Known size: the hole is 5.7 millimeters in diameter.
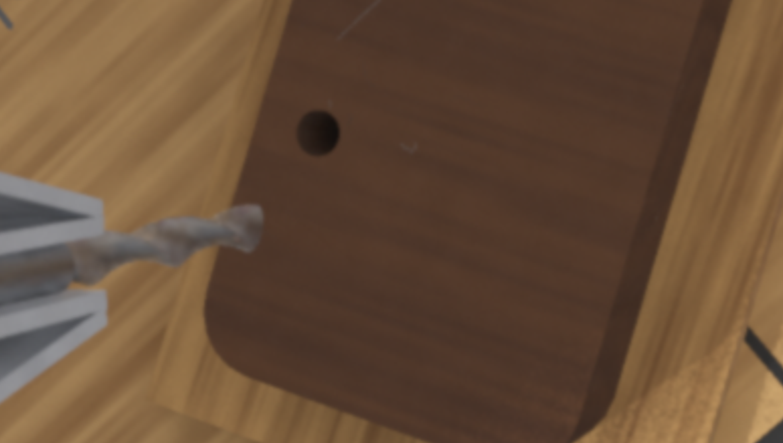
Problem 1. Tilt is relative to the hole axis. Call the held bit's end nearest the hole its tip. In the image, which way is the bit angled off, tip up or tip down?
Tip up
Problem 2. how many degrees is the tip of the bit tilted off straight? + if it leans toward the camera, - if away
+8°
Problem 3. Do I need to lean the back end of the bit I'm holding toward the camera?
Yes.
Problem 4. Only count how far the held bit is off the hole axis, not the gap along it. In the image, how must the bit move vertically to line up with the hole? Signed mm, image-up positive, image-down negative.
+11 mm
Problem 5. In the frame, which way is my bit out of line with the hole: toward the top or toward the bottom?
bottom
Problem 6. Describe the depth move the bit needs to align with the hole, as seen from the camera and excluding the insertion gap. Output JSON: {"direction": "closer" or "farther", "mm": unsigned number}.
{"direction": "farther", "mm": 2}
